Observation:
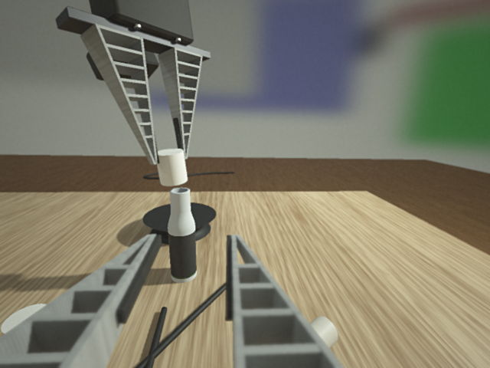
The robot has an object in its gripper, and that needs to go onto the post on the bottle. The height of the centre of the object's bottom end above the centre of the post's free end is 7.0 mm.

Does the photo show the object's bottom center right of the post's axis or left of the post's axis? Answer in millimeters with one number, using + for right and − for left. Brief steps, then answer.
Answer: Bottom at (174, 181), post at (179, 190)
Gap along the axis ≈ 7.0 mm
Pushed straight on, it lands at (174, 189)
Its miss has a component of 5.1 px left
Scale that way ≈ 1.2 px/mm
Offset = 5.1 / 1.2 = 4.2 mm
Final answer: -4.2
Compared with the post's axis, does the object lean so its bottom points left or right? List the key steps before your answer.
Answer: Bottom at (174, 181)
20 mm back along its center line: (170, 159)
If it were straight, that would be at (172, 158)
The difference has a component of 2.4 px left
At about 1.25 px/mm, that's 2.4 / 1.25 = 1.9 mm
Its top leans asin(1.9 / 20) = 5° that way, so its bottom points right
Final answer: right
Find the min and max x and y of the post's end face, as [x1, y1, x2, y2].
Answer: [169, 187, 189, 193]
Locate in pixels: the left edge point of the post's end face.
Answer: (169, 190)
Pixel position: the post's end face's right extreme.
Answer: (189, 189)
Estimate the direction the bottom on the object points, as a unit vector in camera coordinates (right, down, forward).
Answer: [0.04, 0.92, 0.38]
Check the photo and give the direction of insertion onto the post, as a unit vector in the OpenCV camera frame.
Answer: [-0.03, 0.96, 0.28]
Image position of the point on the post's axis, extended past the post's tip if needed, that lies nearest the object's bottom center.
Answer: (179, 182)
